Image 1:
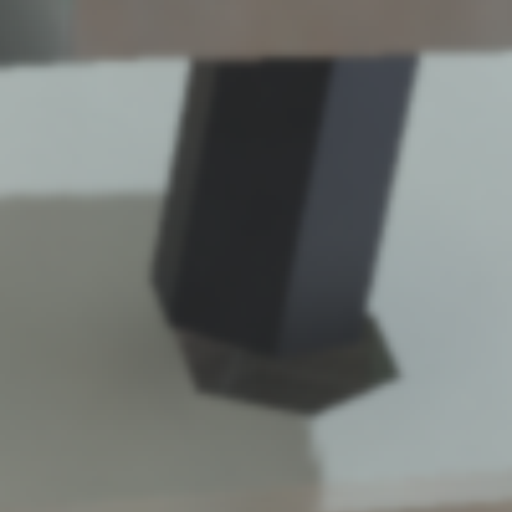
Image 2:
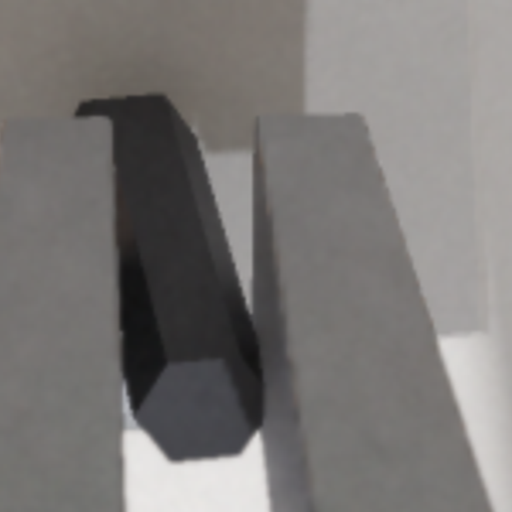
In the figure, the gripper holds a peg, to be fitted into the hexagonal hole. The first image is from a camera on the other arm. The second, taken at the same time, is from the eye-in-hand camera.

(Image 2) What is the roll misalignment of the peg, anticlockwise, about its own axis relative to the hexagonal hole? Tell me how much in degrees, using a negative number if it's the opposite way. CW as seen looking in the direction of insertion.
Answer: -3

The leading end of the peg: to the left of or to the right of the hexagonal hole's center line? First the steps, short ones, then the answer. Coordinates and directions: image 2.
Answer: Leading end at [132, 143], hexagonal hole at [119, 151]
Gap along the axis ≈ 1.2 mm
Pushed straight in, it lands at [132, 135]
Its miss has a component of 13.3 px to the right
Scale that way ≈ 17.85 px/mm
Offset = 13.3 / 17.85 = 0.7 mm
So: right

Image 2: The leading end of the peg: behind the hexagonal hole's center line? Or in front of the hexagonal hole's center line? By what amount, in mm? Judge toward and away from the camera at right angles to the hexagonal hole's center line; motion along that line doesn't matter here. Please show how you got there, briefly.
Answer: Image 2: leading end at [132, 143], hexagonal hole at [119, 151]
Image 1: leading end at [254, 310], hexagonal hole at [286, 353]
Let g be the gap along the axis, d the offset away from image 2's camera, and s the offset to the right in image 2
s ≈ 0.7 mm
In image 2 it looks -0.4 mm out along the axis: 0.4 g + 0.91 d = -0.4
In image 1 it looks 1.3 mm out along the axis: 0.85 g + 0.11 d + 0.51 s = 1.3
Solving: g = 1.2 mm, d = -1.0 mm
So: 1.0 mm in front

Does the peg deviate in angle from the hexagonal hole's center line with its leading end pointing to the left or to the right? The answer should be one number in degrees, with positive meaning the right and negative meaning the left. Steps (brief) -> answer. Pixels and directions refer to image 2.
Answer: Leading end at [132, 143]
20 mm back along its center line: [189, 353]
If it were straight, that would be at [141, 303]
The difference has a component of 45.3 px to the right
At about 19.9 px/mm, that's 45.3 / 19.9 = 2.3 mm
Its rear end leans asin(2.3 / 20) = 7° that way, so its leading end points to the left
So: -7

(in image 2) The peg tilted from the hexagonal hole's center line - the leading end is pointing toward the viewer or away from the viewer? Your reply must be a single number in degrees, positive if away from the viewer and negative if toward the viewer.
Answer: -9

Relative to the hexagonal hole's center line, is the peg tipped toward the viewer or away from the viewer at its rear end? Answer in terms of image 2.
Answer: away
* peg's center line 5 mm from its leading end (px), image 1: [283, 165]
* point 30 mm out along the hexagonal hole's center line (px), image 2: [131, 405]
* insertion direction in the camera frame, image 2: [0.01, -0.43, 0.90]
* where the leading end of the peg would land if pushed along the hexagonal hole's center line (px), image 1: [252, 342]
